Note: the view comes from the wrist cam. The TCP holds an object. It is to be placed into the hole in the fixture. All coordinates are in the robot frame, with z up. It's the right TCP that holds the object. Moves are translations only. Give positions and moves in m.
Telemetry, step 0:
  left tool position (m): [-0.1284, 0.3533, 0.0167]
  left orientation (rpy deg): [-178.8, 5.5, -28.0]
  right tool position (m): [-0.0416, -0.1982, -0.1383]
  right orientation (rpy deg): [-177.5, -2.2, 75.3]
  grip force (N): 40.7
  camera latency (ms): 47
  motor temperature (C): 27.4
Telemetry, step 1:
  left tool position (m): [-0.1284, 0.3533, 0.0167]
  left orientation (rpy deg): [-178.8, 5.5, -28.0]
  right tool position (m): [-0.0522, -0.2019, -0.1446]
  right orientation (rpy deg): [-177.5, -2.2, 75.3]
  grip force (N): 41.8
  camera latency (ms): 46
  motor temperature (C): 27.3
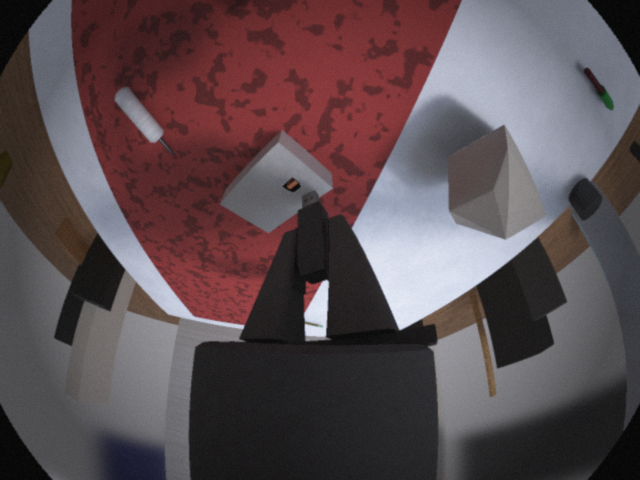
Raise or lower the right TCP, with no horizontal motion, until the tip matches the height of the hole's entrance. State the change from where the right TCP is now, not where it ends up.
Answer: [0.0000, 0.0000, -0.0017]
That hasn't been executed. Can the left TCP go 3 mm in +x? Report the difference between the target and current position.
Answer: [0.0030, 0.0000, 0.0000]
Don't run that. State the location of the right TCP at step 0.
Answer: [-0.0416, -0.1982, -0.1383]
